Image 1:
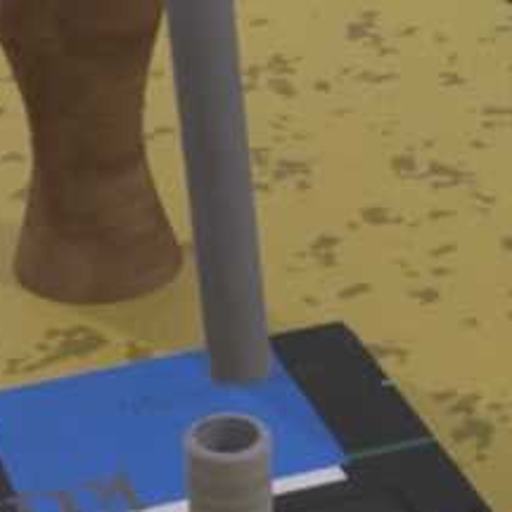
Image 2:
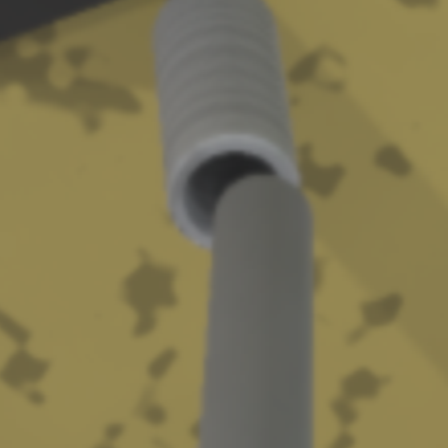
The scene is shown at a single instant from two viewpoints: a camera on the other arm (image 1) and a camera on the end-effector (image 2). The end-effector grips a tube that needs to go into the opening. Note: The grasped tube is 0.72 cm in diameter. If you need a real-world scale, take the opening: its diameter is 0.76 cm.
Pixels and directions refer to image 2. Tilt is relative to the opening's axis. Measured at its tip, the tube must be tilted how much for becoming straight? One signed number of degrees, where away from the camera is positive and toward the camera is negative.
-10°
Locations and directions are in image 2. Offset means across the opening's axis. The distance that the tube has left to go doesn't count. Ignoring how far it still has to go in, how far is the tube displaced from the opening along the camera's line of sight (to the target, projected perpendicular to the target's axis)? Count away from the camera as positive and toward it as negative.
-1.6 mm
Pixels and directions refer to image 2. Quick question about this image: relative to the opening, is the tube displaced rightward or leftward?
It's displaced rightward.
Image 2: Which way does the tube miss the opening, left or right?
right
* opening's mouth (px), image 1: [227, 434]
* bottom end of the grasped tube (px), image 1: [240, 372]
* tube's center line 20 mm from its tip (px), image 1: [221, 202]
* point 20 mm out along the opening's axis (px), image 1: [220, 281]
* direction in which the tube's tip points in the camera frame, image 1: [0.09, 0.86, 0.51]
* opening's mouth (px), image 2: [233, 196]
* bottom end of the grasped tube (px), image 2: [263, 222]
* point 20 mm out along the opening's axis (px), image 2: [250, 334]
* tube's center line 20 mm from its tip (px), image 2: [260, 319]
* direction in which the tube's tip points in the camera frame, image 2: [0.01, -0.49, 0.87]
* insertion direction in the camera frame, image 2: [-0.07, -0.62, 0.78]
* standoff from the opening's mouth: 7.2 mm
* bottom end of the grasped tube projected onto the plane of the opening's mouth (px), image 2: [257, 174]
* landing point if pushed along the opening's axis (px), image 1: [242, 426]
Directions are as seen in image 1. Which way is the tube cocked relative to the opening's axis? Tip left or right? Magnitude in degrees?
4° right
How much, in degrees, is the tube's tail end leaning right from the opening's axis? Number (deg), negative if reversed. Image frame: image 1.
-4
